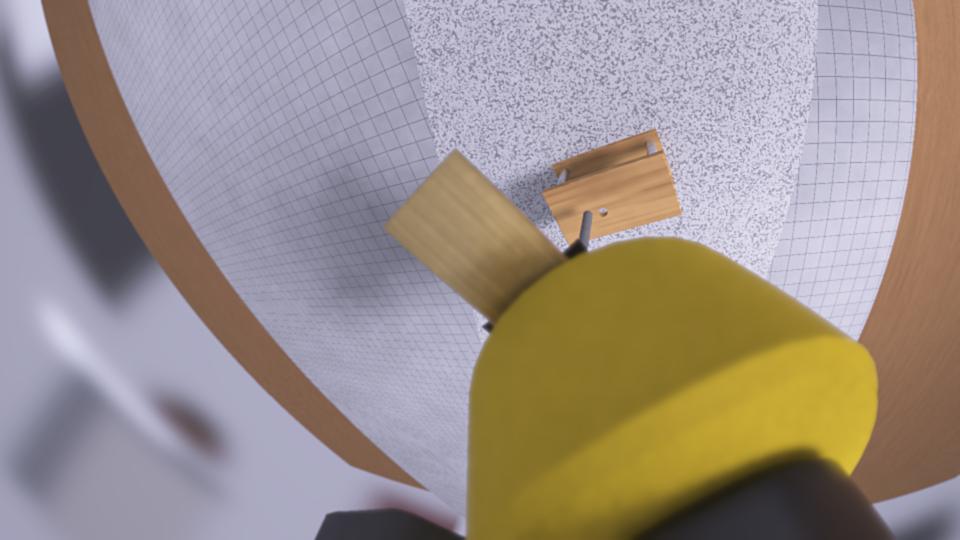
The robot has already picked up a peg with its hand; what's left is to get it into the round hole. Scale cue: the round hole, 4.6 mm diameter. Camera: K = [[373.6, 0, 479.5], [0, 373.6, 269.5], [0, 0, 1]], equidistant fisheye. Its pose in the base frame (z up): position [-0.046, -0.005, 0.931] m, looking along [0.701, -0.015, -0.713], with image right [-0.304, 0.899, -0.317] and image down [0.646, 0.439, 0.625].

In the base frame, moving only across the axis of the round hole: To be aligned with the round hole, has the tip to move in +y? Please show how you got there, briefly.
Move right ≈ 6.5 mm, along [-0.38, 0.93, 0.00]
Move away from the camera ≈ 2.9 mm, along [0.93, 0.38, 0.00]
y: 6.5 × 0.93 + 2.9 × 0.38 = 7.1 mm
So: Yes

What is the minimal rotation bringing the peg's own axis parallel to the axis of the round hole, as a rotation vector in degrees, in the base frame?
[0, 0, 0]

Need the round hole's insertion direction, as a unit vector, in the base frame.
[0.00, 0.00, -1.00]

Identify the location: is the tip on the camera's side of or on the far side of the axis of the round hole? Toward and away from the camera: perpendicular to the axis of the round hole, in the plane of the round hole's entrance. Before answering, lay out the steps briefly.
Tip at (588, 214), round hole at (602, 212)
Gap along the axis ≈ 8.5 mm
Pushed straight in, it lands at (589, 205)
Its miss has a component of 5.5 px towards the camera
Scale that way ≈ 1.88 px/mm
Offset = 5.5 / 1.88 = 2.9 mm
So: Camera's side

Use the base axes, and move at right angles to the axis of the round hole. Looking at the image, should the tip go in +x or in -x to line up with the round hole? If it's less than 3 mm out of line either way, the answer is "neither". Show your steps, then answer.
Move right ≈ 6.5 mm, along [-0.38, 0.93, 0.00]
Move away from the camera ≈ 2.9 mm, along [0.93, 0.38, 0.00]
x: 6.5 × -0.38 + 2.9 × 0.93 = 0.2 mm
So: neither
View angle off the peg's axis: 31°
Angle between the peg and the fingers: 28°
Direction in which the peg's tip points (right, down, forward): [0.31, -0.62, 0.72]
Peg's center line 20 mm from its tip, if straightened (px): (583, 240)
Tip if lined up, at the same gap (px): (601, 222)
